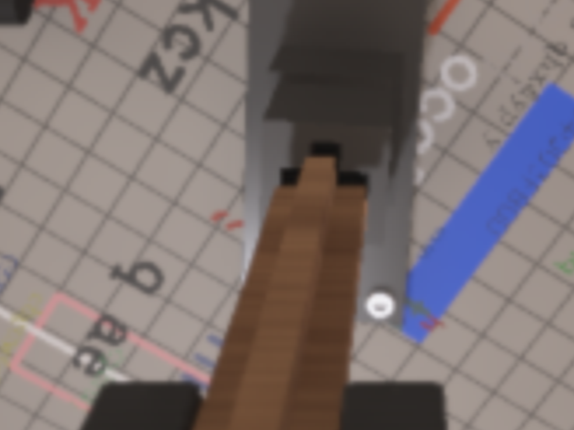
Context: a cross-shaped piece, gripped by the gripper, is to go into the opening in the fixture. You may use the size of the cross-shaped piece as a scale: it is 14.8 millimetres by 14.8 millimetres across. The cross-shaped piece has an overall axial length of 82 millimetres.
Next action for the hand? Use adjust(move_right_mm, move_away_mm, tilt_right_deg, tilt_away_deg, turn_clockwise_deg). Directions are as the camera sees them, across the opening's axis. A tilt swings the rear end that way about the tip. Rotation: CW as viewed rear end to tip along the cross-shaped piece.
adjust(-0.1, 0.1, 1, 0, 4)
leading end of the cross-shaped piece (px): x=321, y=198
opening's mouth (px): x=324, y=184
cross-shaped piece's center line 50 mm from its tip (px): x=285, y=366
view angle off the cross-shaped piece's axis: 23 degrees
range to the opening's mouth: 17.5 cm
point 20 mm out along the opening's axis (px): x=314, y=234
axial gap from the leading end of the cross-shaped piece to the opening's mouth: 6.5 mm
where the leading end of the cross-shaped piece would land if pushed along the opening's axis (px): x=324, y=183
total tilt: 1 degree
